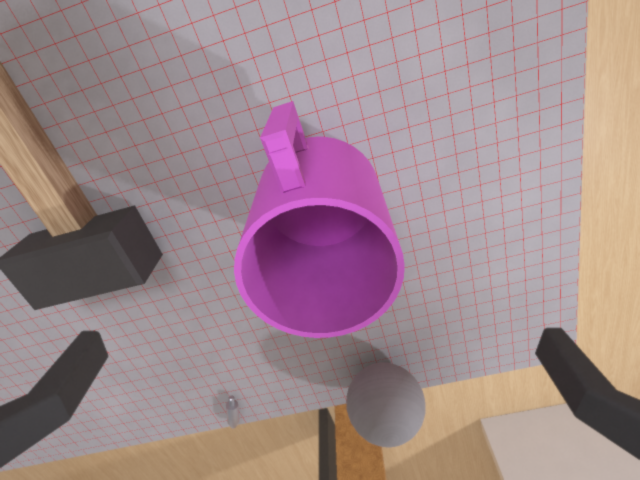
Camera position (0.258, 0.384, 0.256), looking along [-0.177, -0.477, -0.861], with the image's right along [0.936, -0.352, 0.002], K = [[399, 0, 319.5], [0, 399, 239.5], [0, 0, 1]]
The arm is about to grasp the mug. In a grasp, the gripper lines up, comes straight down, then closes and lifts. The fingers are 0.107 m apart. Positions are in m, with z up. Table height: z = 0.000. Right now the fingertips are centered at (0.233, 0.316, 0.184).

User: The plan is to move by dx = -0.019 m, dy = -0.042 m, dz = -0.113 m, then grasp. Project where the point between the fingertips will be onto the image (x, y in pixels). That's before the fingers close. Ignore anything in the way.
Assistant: (313, 254)

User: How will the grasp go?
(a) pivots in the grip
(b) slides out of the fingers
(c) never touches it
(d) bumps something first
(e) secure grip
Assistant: e

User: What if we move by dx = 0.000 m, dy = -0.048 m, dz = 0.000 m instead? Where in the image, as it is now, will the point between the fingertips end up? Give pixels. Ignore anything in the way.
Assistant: (376, 451)

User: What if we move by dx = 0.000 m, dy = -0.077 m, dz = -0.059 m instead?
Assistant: (378, 364)

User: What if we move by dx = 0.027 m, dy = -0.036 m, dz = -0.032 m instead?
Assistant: (428, 325)
